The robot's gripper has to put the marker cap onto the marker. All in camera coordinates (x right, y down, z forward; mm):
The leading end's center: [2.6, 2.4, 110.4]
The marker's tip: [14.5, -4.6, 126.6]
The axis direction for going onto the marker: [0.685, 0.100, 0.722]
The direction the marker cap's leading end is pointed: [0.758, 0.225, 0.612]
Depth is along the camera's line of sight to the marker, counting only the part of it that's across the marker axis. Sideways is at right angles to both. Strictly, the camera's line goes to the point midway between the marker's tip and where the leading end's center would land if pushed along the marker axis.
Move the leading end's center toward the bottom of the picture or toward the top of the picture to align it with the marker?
up

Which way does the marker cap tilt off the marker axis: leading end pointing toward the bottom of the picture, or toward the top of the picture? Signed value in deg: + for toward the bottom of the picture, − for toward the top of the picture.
6

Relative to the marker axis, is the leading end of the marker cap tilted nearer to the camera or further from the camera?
nearer

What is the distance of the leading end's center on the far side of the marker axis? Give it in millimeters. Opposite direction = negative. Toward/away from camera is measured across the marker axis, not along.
-3.7
